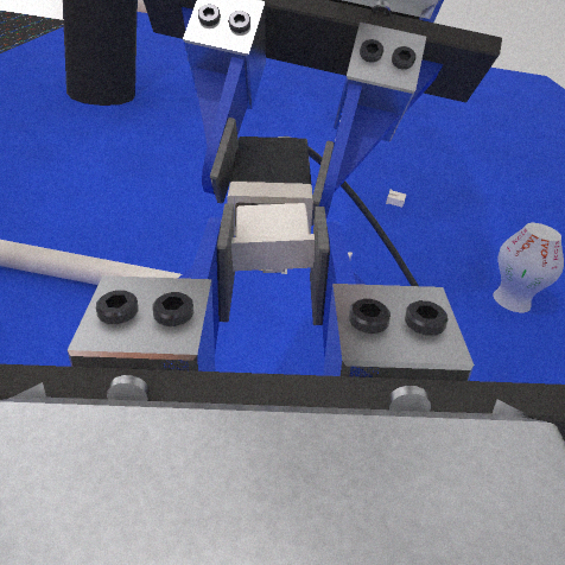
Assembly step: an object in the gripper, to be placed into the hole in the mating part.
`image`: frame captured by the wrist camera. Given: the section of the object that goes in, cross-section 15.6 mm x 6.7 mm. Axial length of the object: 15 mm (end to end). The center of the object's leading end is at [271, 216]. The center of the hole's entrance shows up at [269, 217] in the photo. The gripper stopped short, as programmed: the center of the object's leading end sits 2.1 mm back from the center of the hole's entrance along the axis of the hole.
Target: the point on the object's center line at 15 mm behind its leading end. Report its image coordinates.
[273, 255]
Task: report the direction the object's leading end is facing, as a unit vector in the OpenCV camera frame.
[-0.02, -0.54, 0.84]
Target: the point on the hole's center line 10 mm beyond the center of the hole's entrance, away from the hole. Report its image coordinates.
[268, 240]
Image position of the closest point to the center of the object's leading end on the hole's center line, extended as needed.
[269, 221]
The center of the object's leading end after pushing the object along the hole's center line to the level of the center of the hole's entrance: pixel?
[271, 211]
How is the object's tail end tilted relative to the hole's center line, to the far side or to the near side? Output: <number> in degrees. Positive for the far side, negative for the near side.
1.6
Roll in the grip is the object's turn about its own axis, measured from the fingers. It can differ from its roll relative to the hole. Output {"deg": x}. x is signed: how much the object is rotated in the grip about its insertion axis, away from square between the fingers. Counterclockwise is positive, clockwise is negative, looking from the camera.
{"deg": 3.6}
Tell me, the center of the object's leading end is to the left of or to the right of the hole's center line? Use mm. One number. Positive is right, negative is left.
0.5
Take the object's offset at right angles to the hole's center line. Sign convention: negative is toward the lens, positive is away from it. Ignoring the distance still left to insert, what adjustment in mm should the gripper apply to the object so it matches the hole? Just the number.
1.5
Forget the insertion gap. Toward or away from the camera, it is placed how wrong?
Too much toward the camera
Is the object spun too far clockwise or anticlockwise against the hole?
anticlockwise
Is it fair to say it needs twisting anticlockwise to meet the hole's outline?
No
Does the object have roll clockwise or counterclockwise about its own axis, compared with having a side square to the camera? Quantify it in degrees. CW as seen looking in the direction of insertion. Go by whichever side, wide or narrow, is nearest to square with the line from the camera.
counterclockwise, 0.1°
